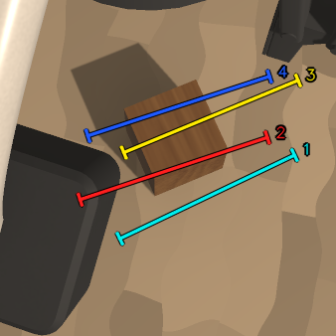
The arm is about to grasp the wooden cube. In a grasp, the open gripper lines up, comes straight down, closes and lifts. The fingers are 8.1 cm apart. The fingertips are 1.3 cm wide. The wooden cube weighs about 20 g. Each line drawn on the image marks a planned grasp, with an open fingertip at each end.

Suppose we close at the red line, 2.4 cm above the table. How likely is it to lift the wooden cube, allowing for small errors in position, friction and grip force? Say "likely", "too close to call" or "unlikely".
likely
